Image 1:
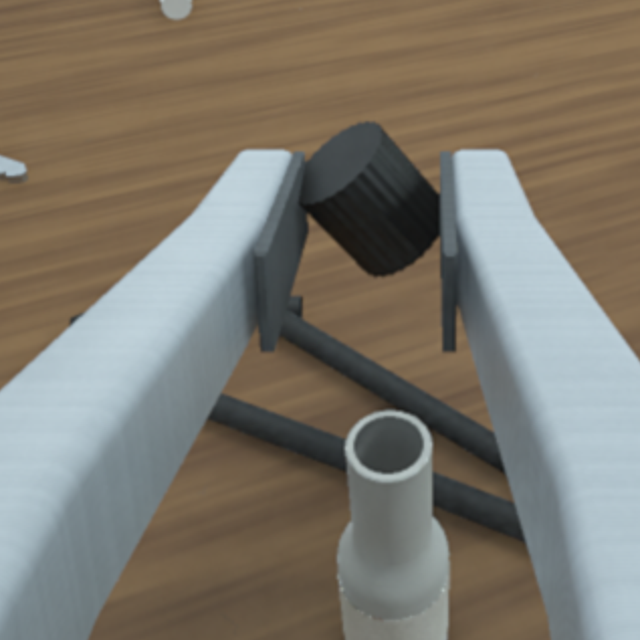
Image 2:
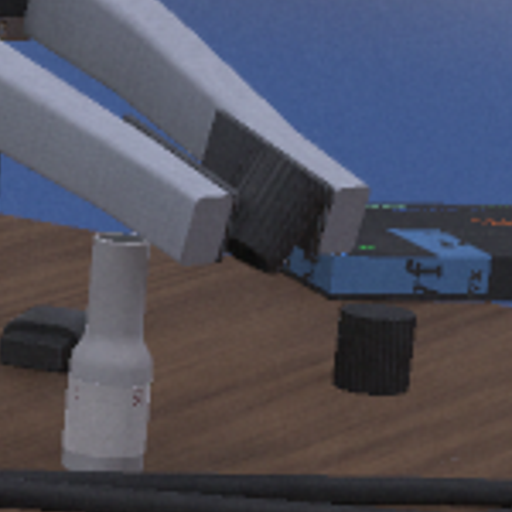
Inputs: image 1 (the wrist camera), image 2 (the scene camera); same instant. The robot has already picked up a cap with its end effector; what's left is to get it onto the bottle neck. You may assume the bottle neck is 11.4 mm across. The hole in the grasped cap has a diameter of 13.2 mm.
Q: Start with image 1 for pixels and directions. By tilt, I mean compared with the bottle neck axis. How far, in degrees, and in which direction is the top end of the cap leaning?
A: 35° to the left
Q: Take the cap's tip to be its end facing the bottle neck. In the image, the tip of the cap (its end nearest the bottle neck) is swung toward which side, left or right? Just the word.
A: right
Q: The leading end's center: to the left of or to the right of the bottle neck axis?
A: Right
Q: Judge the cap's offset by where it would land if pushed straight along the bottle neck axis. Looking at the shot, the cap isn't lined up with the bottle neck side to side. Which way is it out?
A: Right
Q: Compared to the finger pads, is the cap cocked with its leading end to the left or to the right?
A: Right
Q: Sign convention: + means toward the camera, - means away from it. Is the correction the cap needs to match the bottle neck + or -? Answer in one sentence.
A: The correction is +.
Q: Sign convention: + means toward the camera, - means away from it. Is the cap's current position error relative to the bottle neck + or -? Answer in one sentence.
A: The error is -.
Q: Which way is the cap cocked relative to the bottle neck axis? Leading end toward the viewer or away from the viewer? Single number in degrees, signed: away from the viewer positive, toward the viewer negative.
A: -3
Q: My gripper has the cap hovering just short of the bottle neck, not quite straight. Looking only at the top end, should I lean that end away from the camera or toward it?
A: Toward the camera.
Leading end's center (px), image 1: (404, 235)
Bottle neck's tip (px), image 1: (388, 444)
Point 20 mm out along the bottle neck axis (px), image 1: (384, 337)
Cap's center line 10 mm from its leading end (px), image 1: (366, 194)
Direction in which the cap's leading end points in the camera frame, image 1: [0.57, 0.68, 0.47]
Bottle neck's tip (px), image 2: (122, 238)
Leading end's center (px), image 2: (238, 250)
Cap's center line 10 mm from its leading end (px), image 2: (266, 206)
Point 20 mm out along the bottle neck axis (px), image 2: (131, 139)
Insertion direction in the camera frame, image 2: [-0.06, 0.96, 0.28]
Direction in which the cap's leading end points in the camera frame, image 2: [-0.53, 0.84, -0.07]
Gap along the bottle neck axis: 5.1 mm
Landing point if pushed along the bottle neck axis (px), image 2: (236, 276)
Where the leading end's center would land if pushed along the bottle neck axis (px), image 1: (404, 258)
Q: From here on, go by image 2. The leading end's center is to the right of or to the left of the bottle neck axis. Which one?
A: Right
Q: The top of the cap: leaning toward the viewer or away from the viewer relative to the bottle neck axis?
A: Away
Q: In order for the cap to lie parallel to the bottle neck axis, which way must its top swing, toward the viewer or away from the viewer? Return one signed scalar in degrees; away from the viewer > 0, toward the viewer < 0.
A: -24
